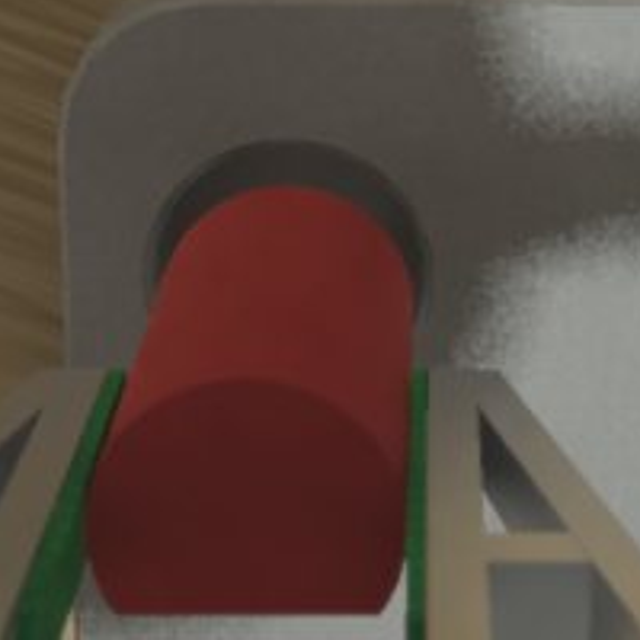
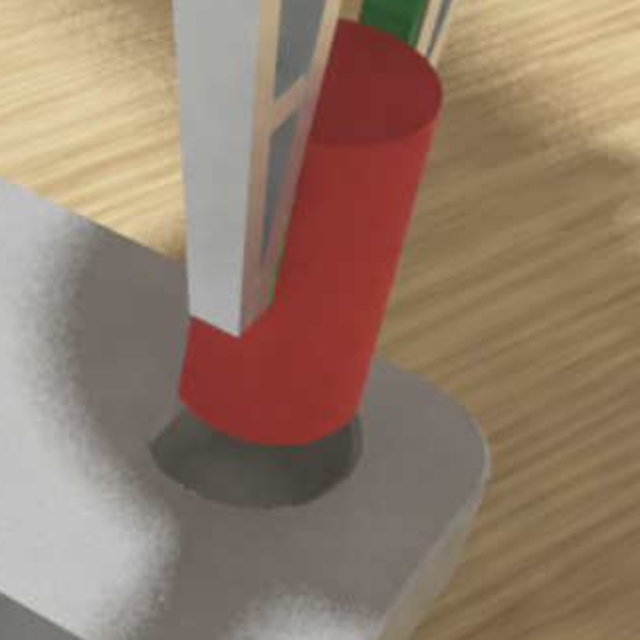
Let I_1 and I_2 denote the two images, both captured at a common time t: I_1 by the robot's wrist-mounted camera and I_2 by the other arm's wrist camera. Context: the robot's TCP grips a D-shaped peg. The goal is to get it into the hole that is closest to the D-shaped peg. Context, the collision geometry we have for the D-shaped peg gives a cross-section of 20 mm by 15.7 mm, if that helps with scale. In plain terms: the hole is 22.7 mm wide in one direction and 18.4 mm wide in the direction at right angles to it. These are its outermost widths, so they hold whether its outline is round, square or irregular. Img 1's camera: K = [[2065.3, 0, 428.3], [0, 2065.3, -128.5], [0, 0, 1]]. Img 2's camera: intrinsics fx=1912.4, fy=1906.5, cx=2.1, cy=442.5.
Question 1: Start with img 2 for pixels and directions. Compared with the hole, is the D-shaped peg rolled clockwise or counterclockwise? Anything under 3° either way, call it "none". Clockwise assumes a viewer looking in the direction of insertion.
none
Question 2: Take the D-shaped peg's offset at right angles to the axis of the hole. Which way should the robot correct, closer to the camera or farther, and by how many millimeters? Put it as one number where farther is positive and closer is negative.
+0.8 mm
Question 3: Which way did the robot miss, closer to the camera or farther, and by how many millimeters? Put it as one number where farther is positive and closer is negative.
-0.8 mm
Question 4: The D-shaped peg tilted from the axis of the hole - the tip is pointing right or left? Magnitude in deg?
Right, 0.1°
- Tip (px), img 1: [286, 307]
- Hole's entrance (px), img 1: [288, 280]
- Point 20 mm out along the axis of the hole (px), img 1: [268, 379]
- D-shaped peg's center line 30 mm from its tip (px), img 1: [255, 481]
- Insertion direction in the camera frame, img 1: [0.01, -0.17, 0.99]
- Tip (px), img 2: [265, 374]
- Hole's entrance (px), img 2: [248, 424]
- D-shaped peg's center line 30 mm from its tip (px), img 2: [317, 139]
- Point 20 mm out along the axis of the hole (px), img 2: [279, 281]
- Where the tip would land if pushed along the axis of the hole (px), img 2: [253, 430]
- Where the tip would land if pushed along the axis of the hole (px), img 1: [294, 269]
